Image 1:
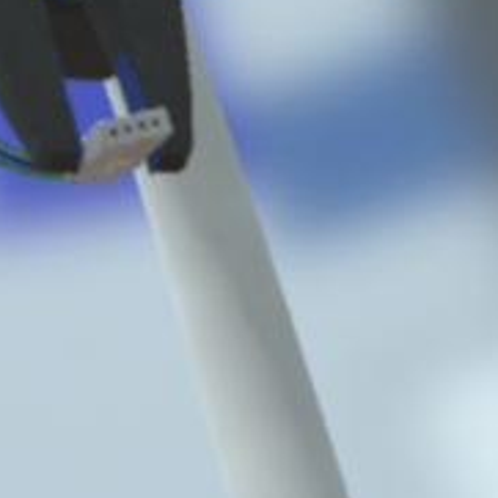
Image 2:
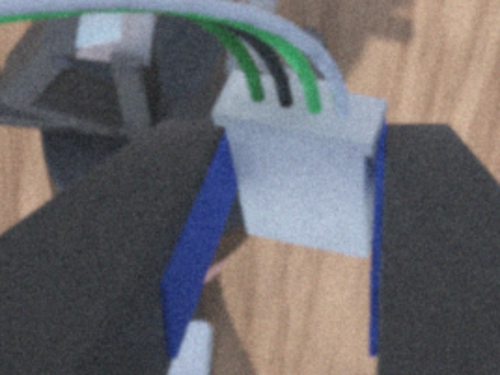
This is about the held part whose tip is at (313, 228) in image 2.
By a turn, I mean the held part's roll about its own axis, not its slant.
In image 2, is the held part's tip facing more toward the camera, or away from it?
away

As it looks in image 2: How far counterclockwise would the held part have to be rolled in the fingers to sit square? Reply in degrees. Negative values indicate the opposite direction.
13
